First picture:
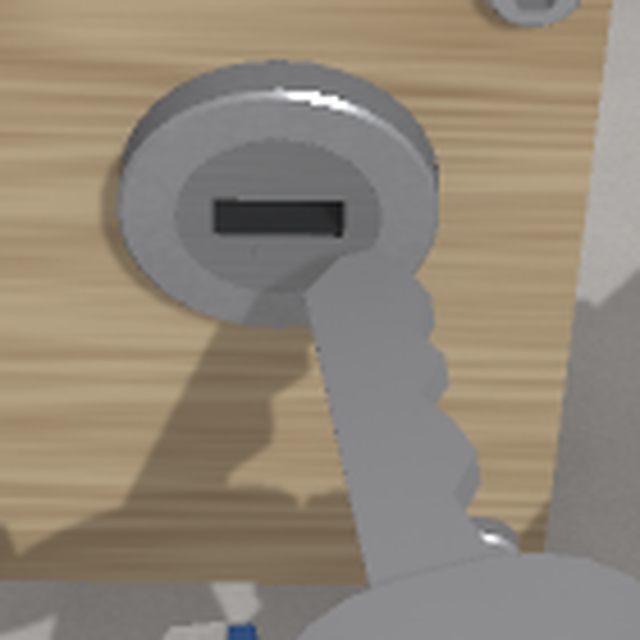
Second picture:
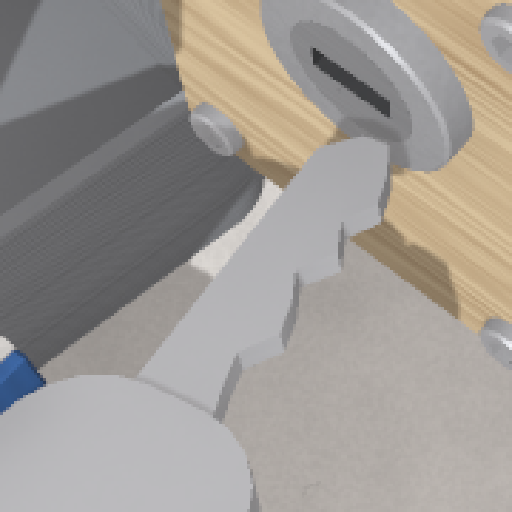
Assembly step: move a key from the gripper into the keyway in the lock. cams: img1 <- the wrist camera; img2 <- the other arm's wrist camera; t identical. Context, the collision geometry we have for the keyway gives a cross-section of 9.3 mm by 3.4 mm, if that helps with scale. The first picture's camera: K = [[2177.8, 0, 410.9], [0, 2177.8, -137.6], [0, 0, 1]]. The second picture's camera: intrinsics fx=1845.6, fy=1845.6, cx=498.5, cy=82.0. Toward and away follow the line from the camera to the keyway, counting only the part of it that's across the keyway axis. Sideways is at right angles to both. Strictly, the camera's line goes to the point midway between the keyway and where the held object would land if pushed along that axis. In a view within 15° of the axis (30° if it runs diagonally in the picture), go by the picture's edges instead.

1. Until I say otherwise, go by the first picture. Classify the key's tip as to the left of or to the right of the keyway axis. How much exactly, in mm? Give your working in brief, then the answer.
Tip at (361, 267), keyway at (278, 217)
Gap along the axis ≈ 3.2 mm
Pushed straight in, it lands at (361, 234)
Its miss has a component of 83.3 px to the right
Scale that way ≈ 14.23 px/mm
Offset = 83.3 / 14.23 = 5.9 mm
Answer: 5.9 mm right
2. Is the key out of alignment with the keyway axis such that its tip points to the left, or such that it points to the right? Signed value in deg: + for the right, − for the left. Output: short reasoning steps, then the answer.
Tip at (361, 267)
30 mm back along its center line: (446, 588)
If it were straight, that would be at (361, 637)
The difference has a component of 82.2 px to the right
At about 17.34 px/mm, that's 82.2 / 17.34 = 4.7 mm
Its tail end leans asin(4.7 / 30) = 9° that way, so its tip points to the left
Answer: -9
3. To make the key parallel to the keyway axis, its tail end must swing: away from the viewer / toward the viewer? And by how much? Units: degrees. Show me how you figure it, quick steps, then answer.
Tip at (361, 267)
30 mm back along its center line: (446, 588)
If it were straight, that would be at (361, 637)
The difference has a component of 41.4 px toward the viewer
At about 11.0 px/mm, that's 41.4 / 11.0 = 3.8 mm
Its tail end leans asin(3.8 / 30) = 7° that way, so its tip points away from the viewer
Answer: 7° away
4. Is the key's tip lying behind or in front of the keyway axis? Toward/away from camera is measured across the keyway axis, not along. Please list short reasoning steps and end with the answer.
The first picture: tip at (361, 267), keyway at (278, 217)
The second picture: tip at (377, 149), keyway at (350, 82)
Let g be the gap along the axis, d the offset away from the first picture's camera, and s the offset to the right in the first picture
s ≈ 5.9 mm
In the first picture it looks 3.2 mm out along the axis: 0.69 g + 0.72 d - 0.02 s = 3.2
In the second picture it looks 2.6 mm out along the axis: 0.93 g + 0.33 d - 0.15 s = 2.6
Solving: g = 3.2 mm, d = 1.5 mm
Answer: behind
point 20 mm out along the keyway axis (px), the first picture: (268, 441)
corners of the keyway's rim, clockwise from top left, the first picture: (211, 198), (345, 201), (343, 236), (212, 234)
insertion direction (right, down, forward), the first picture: [-0.02, -0.56, 0.83]
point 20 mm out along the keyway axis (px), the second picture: (197, 236)
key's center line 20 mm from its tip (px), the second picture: (251, 315)
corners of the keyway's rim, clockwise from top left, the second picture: (310, 45), (389, 100), (390, 119), (313, 65)
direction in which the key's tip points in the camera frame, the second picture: [0.49, -0.66, 0.57]
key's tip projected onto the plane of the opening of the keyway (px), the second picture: (401, 125)
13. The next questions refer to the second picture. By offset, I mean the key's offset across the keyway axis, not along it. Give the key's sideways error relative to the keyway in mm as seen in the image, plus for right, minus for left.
+5.9 mm
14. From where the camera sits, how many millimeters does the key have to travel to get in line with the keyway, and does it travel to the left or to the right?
5.9 mm, to the left
